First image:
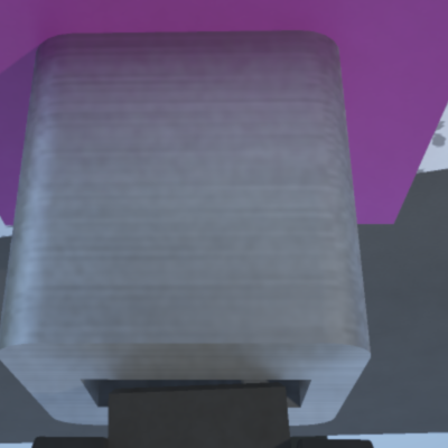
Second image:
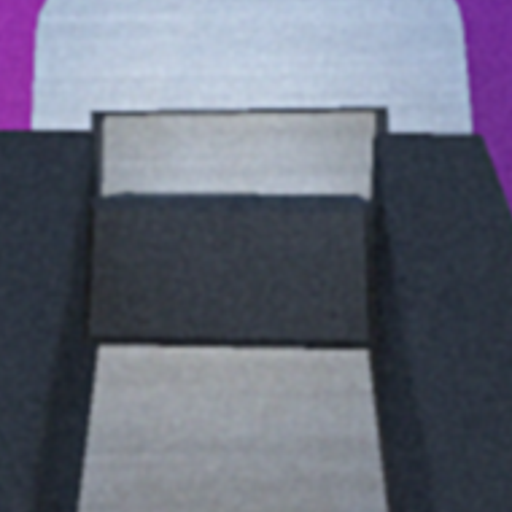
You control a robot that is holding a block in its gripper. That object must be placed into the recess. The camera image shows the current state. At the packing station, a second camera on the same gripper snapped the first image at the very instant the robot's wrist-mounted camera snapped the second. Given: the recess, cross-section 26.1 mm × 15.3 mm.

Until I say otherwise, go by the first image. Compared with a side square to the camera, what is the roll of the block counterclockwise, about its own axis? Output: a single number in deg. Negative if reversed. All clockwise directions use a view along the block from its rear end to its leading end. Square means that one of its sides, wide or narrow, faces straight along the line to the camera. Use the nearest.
0
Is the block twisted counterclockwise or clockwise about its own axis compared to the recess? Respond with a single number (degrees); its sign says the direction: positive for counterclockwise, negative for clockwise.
-1
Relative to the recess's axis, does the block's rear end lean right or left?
right
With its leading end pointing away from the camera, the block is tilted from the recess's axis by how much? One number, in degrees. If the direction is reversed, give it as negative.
0
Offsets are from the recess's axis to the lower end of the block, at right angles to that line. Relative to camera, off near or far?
Near
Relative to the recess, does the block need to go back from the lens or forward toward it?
Back from the lens, 4 mm.
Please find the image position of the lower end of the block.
[197, 392]
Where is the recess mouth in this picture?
[197, 394]
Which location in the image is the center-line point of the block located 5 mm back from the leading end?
[198, 438]
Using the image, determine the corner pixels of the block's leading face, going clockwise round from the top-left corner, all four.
[115, 388], [278, 382], [273, 396], [121, 402]
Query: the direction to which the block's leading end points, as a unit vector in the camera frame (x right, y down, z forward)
[-0.04, -0.85, 0.52]
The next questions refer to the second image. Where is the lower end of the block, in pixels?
[241, 251]
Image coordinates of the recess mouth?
[241, 204]
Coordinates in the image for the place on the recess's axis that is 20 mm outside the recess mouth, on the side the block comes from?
[242, 213]
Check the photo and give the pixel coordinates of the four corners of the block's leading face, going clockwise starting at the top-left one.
[133, 200], [350, 203], [353, 304], [130, 300]
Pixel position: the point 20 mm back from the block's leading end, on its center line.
[229, 271]
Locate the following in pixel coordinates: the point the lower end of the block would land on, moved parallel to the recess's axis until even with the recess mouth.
[241, 251]
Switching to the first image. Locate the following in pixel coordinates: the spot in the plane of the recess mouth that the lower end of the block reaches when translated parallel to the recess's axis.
[197, 387]
